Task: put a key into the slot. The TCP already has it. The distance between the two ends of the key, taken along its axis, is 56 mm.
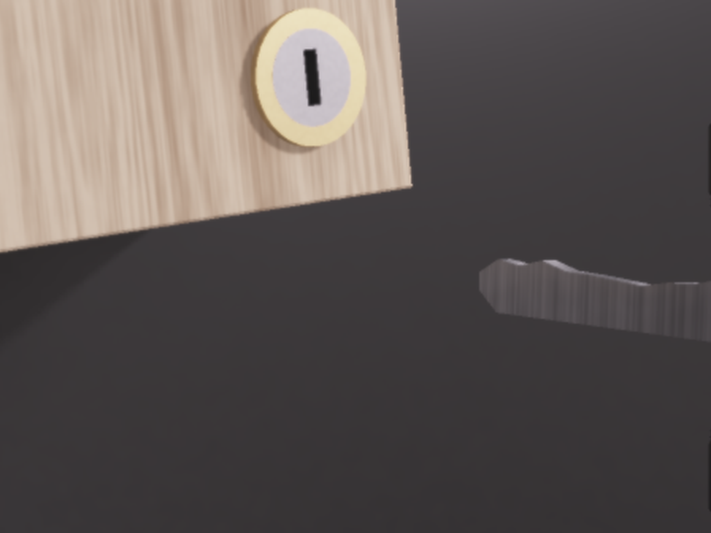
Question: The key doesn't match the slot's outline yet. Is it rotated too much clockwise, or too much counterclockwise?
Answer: It's rotated too much clockwise.
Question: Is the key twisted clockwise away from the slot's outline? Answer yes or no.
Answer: Yes
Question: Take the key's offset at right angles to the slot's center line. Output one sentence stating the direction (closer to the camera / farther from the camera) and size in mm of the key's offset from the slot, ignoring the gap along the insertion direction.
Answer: The key is 12.2 mm farther from the camera.
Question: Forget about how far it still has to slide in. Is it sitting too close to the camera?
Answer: No
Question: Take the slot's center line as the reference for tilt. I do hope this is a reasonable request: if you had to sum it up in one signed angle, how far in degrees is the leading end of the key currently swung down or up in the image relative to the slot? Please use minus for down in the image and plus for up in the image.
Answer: +2°
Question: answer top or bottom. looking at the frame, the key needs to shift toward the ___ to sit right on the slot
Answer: top
